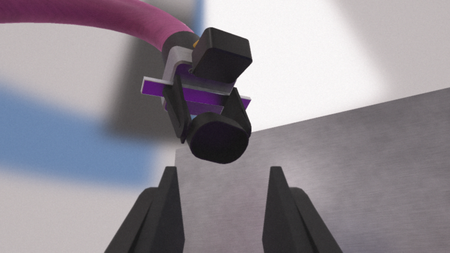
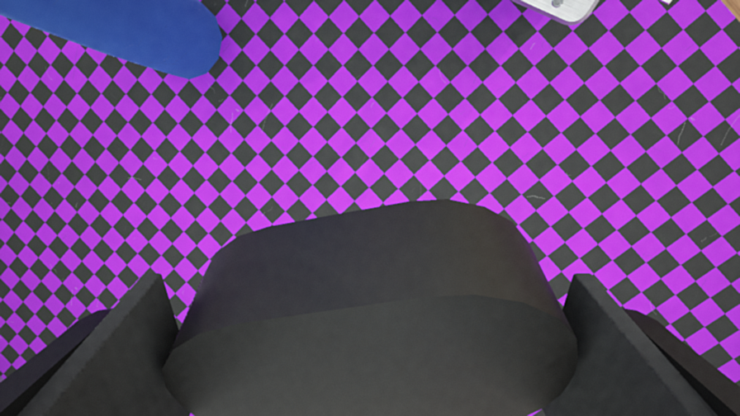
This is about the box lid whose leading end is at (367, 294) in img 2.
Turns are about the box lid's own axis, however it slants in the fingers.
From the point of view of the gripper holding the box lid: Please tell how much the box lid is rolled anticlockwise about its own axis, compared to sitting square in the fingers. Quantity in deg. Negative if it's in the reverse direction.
13
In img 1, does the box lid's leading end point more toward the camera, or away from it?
toward
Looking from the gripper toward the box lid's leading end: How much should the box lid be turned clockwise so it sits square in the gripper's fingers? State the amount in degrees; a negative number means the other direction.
13
